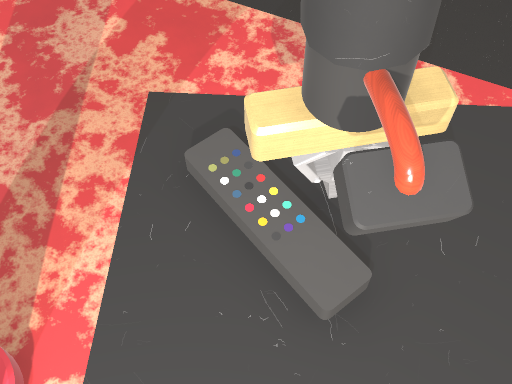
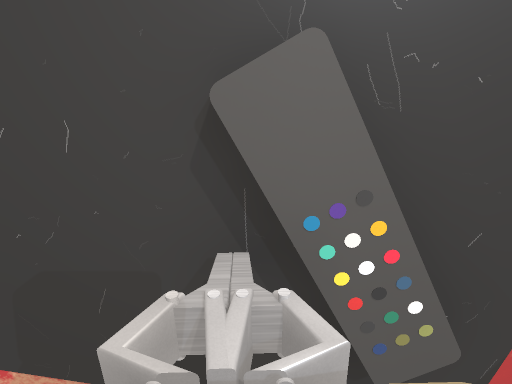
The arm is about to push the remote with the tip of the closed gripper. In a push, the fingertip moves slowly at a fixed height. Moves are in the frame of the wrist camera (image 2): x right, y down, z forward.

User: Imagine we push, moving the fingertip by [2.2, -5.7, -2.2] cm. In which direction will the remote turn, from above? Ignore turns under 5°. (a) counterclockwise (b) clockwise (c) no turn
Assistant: b
